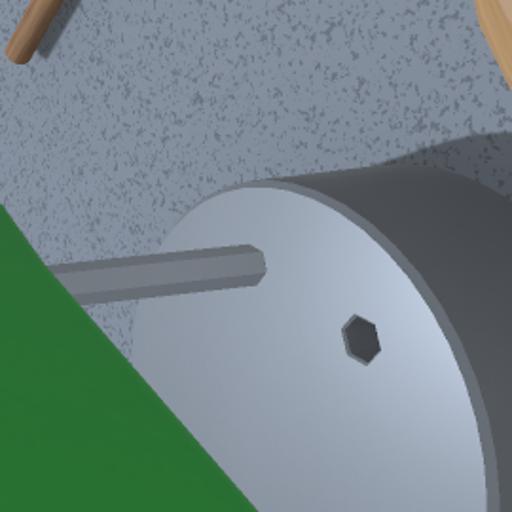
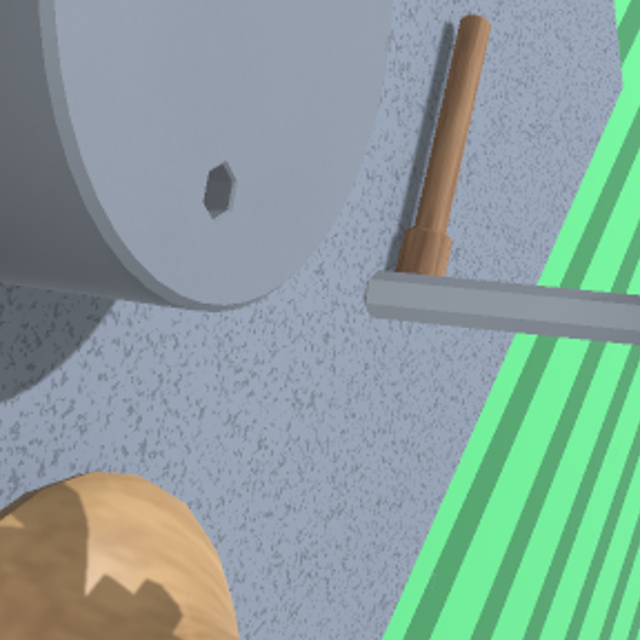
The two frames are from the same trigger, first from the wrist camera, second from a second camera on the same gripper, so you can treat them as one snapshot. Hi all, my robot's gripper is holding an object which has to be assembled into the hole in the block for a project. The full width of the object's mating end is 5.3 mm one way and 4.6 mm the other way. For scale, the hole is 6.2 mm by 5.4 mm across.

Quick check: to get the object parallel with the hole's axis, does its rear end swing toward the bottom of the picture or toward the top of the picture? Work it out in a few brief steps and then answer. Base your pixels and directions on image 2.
Tip at (371, 293)
20 mm back along its center line: (549, 311)
If it were straight, that would be at (545, 316)
The difference has a component of 5.5 px toward the top of the picture
At about 9.45 px/mm, that's 5.5 / 9.45 = 0.6 mm
Its rear end leans asin(0.6 / 20) = 2° that way, so its tip points toward the bottom of the picture
Answer: down

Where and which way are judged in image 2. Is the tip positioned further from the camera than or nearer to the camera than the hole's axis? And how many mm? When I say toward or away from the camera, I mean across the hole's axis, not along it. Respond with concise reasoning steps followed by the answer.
Image 2: tip at (371, 293), hole at (220, 191)
Image 1: tip at (255, 264), hole at (360, 339)
Let g be the gap along the axis, d the offset away from image 2's camera, and s the offset downward in image 2
s ≈ 9.0 mm
In image 2 it looks 17.1 mm out along the axis: 0.86 g + 0.51 d - 0.02 s = 17.1
In image 1 it looks -11.3 mm across the axis (down is positive): -0.83 d - 0.56 s = -11.3
Solving: g = 15.6 mm, d = 7.5 mm
Answer: further, 7.5 mm

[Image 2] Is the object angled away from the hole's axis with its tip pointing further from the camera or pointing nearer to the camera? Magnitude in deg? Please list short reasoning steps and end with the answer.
If it were straight, the object would be seen about 66° from end-on
It's seen about 69° from end-on
Its rear end leans 69 - 66 = 3° further from the camera, so its tip points nearer to the camera
Answer: nearer, 3°
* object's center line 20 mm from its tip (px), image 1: (110, 280)
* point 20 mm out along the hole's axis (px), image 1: (231, 362)
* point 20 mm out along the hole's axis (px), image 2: (391, 211)
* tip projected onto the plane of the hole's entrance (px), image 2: (245, 277)
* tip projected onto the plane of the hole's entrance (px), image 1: (356, 249)

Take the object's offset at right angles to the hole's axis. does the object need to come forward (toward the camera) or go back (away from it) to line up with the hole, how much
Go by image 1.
back, 2.7 mm

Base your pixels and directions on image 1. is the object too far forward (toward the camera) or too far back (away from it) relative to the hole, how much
too far forward, 2.7 mm
